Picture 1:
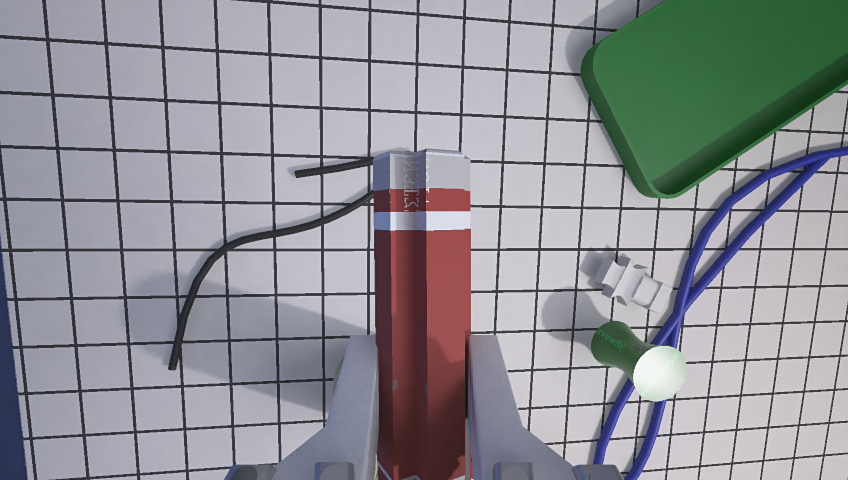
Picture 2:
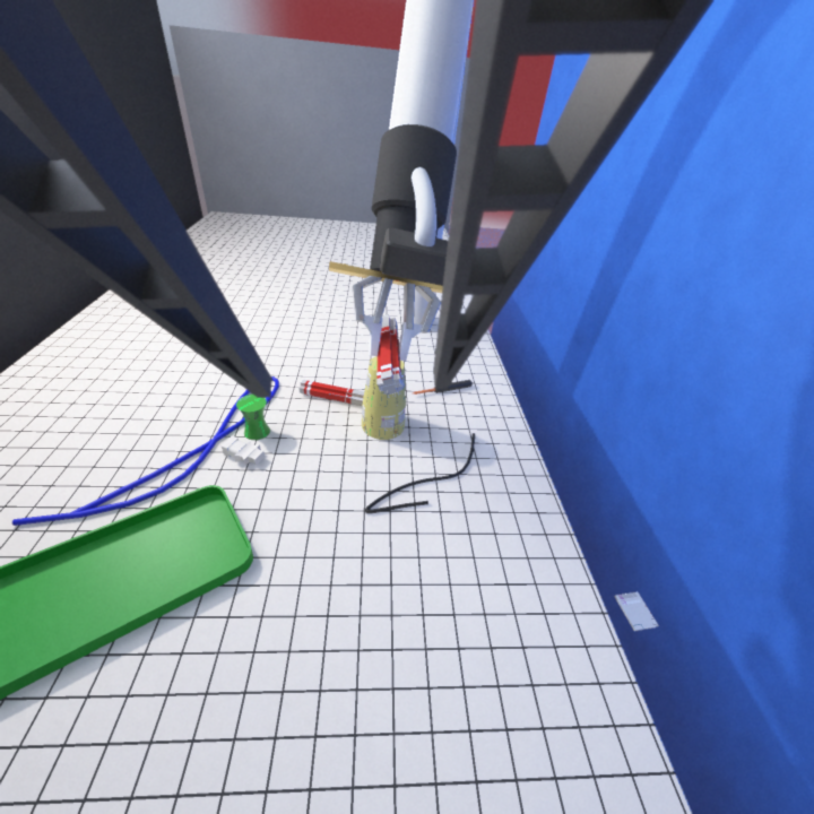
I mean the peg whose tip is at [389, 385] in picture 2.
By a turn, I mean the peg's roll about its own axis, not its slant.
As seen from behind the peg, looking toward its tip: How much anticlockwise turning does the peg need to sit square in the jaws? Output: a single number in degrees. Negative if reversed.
29
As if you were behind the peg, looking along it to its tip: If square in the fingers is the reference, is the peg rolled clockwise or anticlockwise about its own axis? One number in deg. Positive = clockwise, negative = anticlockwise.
29
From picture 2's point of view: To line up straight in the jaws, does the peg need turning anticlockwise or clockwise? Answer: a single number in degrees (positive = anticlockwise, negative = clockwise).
-29
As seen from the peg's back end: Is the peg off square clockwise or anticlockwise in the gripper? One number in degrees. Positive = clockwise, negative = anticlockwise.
29
